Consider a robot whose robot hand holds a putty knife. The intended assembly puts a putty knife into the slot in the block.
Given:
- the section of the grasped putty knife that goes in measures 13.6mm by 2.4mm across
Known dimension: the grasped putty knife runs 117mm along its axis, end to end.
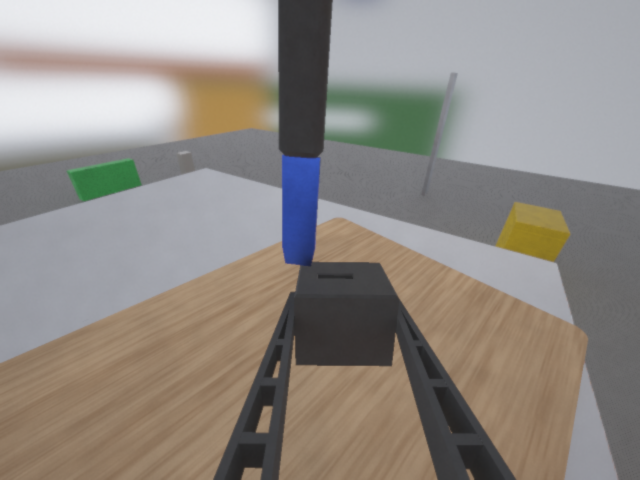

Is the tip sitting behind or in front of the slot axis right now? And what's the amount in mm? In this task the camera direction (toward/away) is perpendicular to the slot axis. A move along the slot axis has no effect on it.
1 mm in front
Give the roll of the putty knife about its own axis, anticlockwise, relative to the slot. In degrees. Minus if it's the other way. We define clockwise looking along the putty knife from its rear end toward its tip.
-7
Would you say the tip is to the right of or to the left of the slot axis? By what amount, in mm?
16 mm left
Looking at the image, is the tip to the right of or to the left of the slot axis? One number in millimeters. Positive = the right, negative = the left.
-16
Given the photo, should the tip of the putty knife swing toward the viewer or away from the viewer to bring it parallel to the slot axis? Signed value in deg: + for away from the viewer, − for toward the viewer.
-8
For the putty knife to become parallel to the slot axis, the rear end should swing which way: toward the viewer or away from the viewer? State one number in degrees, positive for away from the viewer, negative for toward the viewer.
8
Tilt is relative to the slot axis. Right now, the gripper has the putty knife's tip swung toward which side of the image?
Left
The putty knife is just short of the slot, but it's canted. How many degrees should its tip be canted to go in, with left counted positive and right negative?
-3°
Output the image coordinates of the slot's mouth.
[335, 276]
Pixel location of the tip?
[298, 264]
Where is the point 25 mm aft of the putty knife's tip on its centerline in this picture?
[299, 208]
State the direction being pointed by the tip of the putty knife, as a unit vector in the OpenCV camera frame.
[-0.06, 0.91, 0.42]
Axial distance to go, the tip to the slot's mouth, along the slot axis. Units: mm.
6 mm
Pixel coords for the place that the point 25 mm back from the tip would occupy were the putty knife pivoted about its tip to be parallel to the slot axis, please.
[297, 206]
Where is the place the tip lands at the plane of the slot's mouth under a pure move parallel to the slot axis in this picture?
[298, 277]
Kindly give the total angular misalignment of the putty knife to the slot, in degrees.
8
